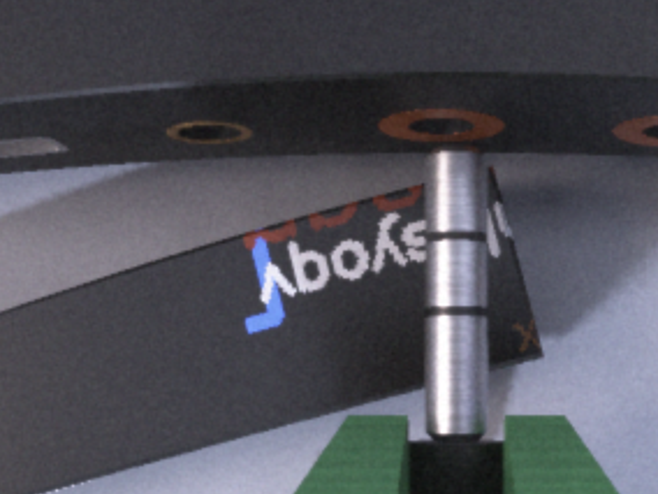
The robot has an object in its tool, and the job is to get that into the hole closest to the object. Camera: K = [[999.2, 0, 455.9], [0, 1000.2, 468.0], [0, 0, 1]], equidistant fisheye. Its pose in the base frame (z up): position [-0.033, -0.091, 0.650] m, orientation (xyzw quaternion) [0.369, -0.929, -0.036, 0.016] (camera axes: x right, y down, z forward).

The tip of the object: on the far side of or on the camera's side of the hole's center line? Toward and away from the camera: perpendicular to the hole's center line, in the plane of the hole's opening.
far side
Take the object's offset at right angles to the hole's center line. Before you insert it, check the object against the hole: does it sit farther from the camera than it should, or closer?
Farther
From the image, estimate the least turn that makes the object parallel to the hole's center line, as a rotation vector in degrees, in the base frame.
[0, 0, 0]
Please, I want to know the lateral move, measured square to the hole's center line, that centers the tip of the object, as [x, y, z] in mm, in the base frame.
[1.1, 1.0, 3.1]
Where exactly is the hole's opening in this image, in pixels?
[441, 126]
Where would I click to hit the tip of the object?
[456, 149]
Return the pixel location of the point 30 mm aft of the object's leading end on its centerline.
[456, 441]
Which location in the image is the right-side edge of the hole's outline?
[475, 126]
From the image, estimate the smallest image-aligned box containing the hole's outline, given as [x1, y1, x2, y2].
[407, 117, 475, 134]
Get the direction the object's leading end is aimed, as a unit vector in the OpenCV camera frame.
[0.00, -1.00, -0.08]
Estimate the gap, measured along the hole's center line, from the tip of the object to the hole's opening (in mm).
2 mm
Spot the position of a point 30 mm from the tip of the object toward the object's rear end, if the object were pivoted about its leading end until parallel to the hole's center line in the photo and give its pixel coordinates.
[456, 441]
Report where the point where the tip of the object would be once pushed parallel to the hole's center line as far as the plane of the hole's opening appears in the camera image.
[456, 133]
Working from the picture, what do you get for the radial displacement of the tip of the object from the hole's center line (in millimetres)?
3 mm
